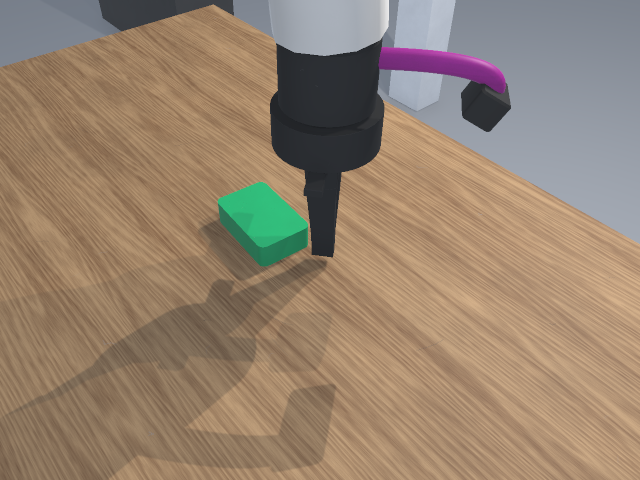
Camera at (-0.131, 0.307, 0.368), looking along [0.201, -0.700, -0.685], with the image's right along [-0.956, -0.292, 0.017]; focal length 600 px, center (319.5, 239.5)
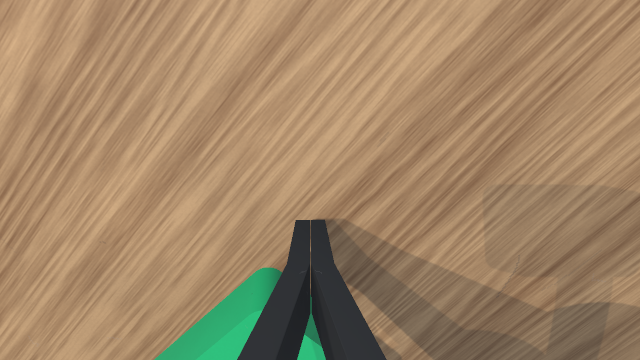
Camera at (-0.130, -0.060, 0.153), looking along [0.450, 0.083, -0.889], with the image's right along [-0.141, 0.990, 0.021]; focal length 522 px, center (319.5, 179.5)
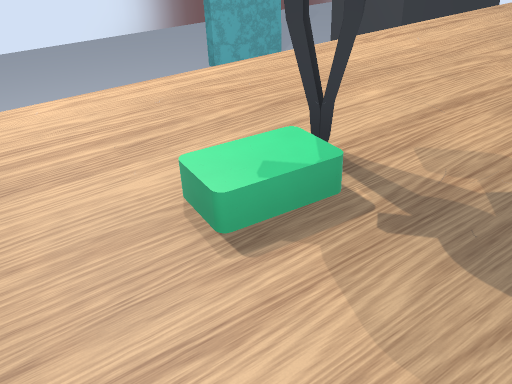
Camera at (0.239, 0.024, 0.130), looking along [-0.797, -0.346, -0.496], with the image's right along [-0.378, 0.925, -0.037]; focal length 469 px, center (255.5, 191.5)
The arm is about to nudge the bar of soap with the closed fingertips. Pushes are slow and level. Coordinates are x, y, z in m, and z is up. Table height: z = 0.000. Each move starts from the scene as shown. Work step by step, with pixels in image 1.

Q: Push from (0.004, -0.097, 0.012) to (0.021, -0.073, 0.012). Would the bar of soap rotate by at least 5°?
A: Center of mass: (262, 222)
Path: (301, 204) to (274, 216)
Looking along the push, its line passes 0.001 m left of the center of mass.
That leaves almost no lever to turn it.
Answer: No.

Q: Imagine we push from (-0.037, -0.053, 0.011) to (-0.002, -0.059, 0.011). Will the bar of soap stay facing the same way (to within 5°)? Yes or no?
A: Center of mass: (262, 222)
Path: (329, 245) to (293, 233)
The line of the push goes through the center of mass.
That leaves almost no lever to turn it.
Answer: Yes

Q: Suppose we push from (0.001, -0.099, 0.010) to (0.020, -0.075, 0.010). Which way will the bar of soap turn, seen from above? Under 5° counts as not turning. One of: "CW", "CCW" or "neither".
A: Center of mass: (262, 222)
Path: (304, 206) to (276, 217)
The line of the push goes through the center of mass.
That leaves almost no lever to turn it.
Answer: neither
